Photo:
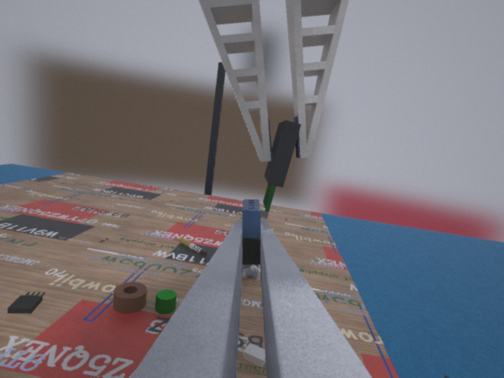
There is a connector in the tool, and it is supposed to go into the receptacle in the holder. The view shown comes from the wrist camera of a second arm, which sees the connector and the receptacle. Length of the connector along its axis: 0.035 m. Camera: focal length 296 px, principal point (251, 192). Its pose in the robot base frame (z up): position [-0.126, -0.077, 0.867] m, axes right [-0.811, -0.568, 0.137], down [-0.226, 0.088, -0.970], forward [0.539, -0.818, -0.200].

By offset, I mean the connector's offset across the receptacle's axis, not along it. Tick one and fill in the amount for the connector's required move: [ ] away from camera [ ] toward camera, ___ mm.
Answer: Away from camera, 7.2 mm
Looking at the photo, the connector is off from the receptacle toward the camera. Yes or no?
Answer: Yes
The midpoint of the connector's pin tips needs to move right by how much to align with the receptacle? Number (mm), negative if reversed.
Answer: -6.1
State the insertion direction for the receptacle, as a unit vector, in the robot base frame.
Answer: [-0.13, -0.06, -0.99]
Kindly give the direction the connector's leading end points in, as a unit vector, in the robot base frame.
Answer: [0.08, 0.09, -0.99]
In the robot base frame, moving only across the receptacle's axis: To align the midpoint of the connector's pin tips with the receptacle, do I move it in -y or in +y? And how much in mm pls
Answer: -y, 2.7 mm
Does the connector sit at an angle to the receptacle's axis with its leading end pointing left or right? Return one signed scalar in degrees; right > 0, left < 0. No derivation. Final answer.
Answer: -15
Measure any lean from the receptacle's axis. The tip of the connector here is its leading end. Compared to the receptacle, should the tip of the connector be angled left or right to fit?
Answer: Right.
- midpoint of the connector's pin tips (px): (265, 206)
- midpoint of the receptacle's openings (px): (251, 204)
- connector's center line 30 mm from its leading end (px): (285, 136)
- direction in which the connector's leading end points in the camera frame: [-0.26, 0.95, 0.17]
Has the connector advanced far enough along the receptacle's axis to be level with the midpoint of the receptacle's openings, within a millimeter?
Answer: yes
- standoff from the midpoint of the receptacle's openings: 0.4 mm
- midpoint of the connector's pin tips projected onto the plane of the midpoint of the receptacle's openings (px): (265, 207)
